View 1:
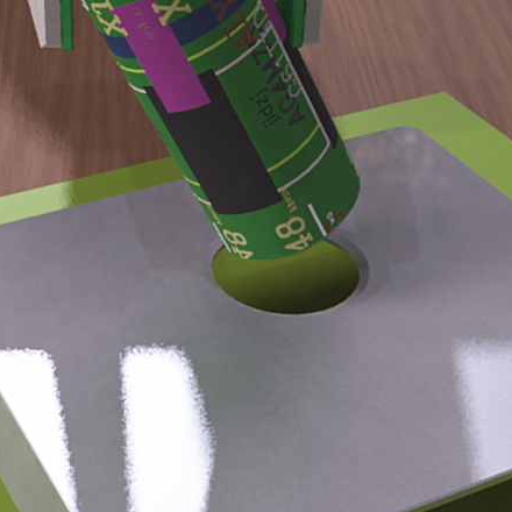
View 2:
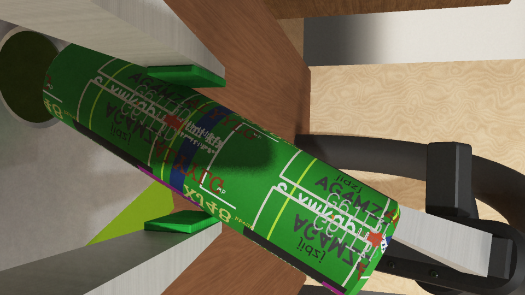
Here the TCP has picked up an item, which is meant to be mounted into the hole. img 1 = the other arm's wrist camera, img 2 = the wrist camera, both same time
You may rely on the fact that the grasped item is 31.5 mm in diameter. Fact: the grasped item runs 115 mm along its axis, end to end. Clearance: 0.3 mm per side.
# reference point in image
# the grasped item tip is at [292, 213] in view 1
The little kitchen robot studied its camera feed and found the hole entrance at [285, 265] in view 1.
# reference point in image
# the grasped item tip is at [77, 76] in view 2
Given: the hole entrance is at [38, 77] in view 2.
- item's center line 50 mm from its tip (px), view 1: [188, 18]
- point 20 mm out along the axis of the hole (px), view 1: [293, 187]
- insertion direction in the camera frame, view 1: [-0.02, 0.80, 0.60]
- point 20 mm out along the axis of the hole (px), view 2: [87, 75]
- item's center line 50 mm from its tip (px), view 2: [193, 145]
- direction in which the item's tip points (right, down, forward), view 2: [-0.85, -0.48, 0.23]
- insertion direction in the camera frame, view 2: [-0.97, -0.01, 0.26]
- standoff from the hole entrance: 14.6 mm
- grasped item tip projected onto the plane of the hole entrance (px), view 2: [42, 78]
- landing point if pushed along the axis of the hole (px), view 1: [287, 270]
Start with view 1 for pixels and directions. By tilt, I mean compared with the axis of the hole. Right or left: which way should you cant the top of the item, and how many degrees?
Right, 27 degrees
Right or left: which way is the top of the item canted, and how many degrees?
Left, 27 degrees
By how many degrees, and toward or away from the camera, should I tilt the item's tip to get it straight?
6 degrees, toward the camera.
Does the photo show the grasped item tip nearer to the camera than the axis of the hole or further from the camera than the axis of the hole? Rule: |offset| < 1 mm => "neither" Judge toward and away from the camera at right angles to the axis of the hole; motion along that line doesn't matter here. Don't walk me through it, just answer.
nearer
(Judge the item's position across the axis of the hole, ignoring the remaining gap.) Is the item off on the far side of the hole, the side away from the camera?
No
